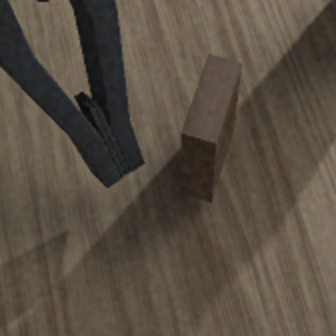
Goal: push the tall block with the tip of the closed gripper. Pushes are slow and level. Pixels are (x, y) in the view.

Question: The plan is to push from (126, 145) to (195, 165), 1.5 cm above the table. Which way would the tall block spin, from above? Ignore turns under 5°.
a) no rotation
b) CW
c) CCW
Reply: c
